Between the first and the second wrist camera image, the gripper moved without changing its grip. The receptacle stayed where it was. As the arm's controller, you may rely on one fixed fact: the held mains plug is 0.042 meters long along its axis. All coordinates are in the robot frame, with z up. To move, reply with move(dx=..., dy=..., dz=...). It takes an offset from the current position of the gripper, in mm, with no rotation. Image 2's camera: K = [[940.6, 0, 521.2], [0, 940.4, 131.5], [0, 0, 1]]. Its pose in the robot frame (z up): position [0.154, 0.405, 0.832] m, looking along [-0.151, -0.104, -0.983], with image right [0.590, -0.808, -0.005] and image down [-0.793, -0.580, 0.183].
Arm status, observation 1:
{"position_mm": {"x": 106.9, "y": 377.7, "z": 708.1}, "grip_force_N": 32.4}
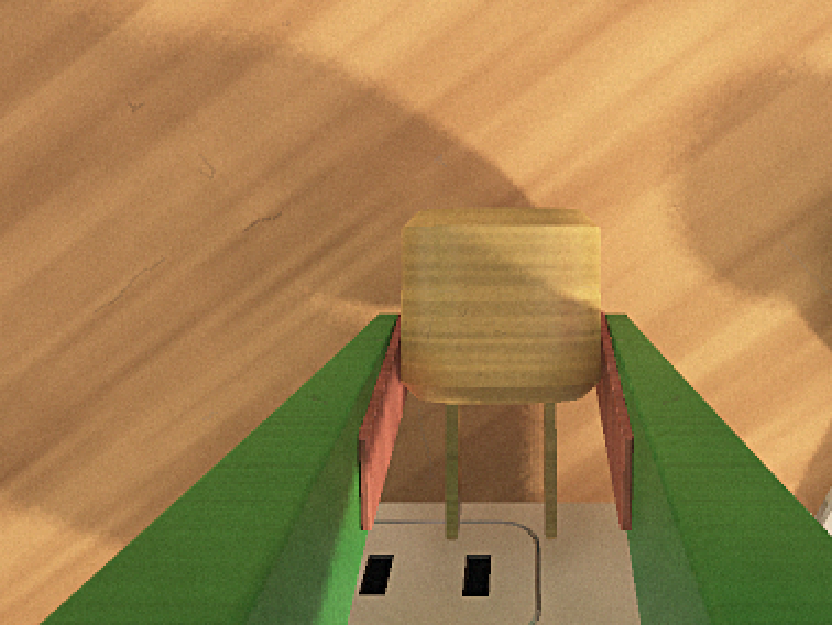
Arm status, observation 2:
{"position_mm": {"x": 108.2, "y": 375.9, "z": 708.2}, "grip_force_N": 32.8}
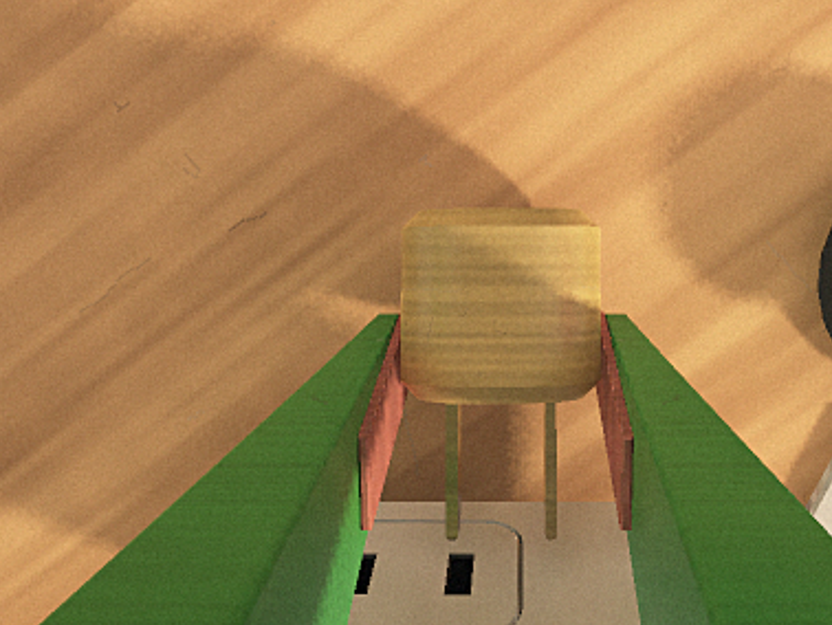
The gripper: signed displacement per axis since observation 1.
{"x": 1.3, "y": -1.8, "z": 0.1}
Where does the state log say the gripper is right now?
{"x": 108.2, "y": 375.9, "z": 708.2}
